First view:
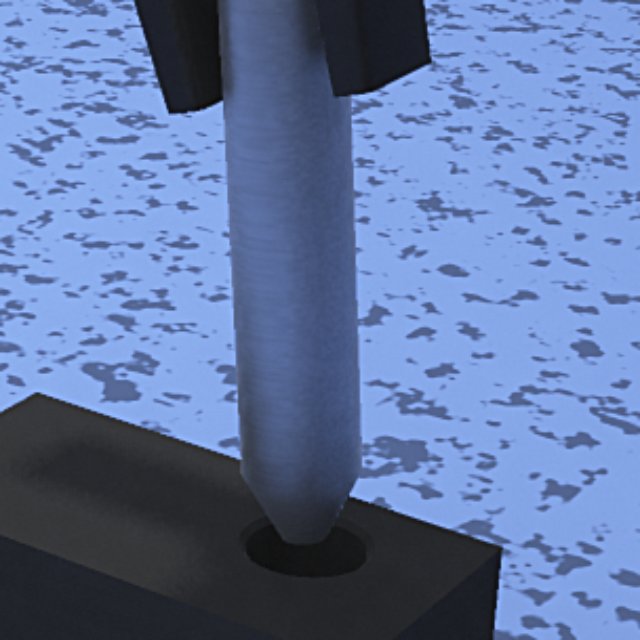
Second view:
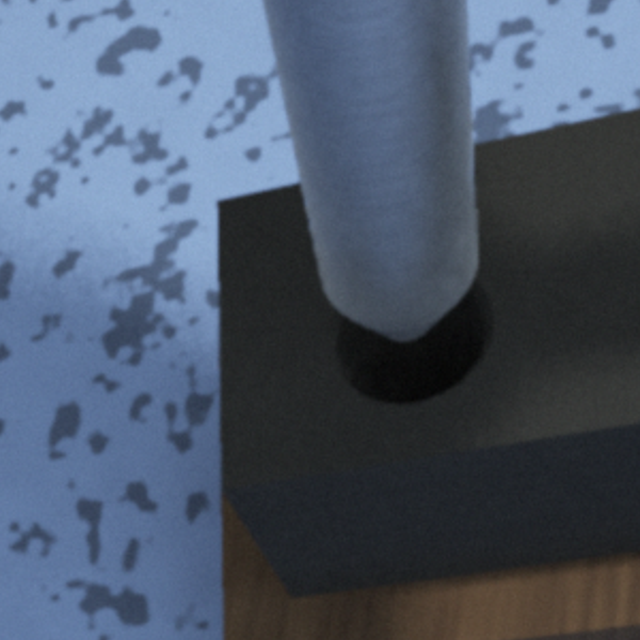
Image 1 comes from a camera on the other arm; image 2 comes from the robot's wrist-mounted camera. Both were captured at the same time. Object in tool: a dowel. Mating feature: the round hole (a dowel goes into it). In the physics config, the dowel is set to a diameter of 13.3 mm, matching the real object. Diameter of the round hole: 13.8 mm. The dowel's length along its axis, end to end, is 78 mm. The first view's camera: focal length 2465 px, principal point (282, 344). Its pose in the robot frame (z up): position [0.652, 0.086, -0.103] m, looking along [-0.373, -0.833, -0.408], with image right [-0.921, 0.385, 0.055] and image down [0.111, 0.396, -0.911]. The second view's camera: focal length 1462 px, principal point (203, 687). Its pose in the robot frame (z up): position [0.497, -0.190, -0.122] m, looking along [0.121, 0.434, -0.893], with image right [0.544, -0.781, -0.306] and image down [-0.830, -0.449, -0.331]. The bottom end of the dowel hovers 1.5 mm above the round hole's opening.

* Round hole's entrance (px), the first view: (307, 543)
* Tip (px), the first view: (304, 534)
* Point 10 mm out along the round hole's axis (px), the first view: (312, 464)
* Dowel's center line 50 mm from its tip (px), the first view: (286, 99)
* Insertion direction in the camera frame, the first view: [-0.06, 0.91, 0.41]
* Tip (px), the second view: (405, 316)
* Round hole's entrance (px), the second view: (408, 332)
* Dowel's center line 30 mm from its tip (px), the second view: (374, 71)
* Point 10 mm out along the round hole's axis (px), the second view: (387, 267)
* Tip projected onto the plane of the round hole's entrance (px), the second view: (408, 325)
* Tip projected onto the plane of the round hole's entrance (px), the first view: (303, 546)
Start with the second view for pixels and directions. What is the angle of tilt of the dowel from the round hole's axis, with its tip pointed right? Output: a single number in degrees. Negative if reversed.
-6
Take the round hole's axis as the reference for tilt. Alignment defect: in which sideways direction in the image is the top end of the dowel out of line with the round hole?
Right
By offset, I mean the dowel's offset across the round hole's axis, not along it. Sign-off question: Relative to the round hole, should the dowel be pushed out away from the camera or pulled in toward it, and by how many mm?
In toward the camera, 0.8 mm
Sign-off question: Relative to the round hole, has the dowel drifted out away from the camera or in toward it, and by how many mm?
Out away from the camera, 0.8 mm
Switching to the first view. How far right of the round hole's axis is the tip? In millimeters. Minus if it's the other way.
-0.4
